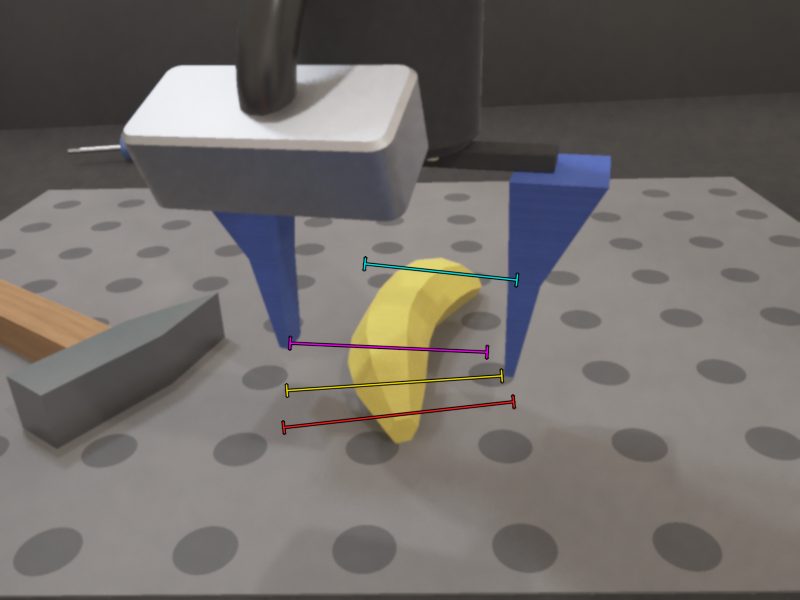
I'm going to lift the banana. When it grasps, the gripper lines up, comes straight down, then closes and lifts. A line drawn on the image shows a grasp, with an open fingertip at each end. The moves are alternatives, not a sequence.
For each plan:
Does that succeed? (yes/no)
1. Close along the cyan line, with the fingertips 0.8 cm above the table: no
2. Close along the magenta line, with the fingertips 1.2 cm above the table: yes
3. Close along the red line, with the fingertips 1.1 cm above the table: no
